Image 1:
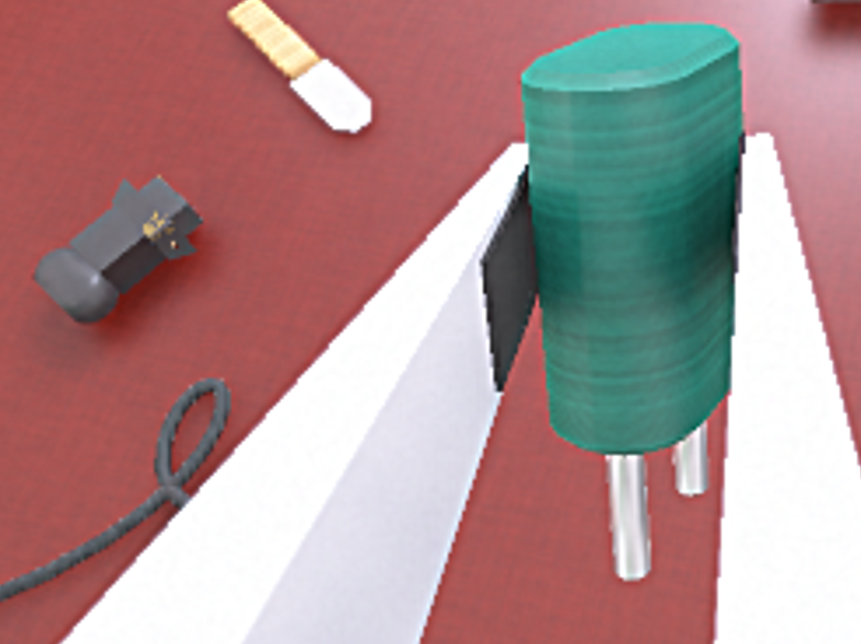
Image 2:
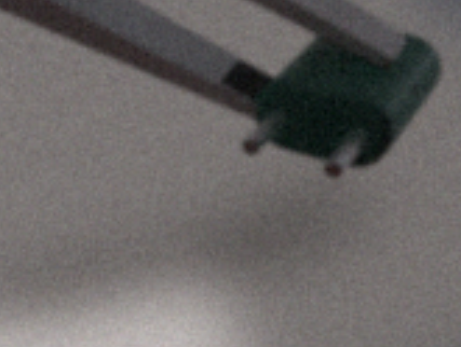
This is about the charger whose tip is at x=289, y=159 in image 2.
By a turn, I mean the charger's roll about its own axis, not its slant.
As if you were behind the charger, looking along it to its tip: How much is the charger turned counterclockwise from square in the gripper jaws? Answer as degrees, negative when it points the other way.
-18

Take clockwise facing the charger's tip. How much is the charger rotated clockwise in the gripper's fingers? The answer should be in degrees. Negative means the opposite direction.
-18
